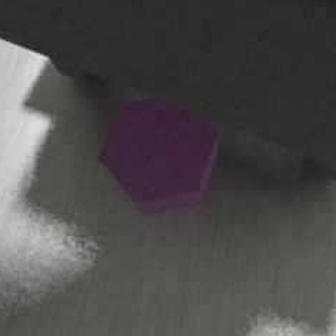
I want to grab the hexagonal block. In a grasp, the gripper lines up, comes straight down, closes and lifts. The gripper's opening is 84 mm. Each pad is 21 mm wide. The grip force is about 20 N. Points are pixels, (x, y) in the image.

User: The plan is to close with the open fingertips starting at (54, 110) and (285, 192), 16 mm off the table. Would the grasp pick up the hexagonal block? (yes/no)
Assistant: yes
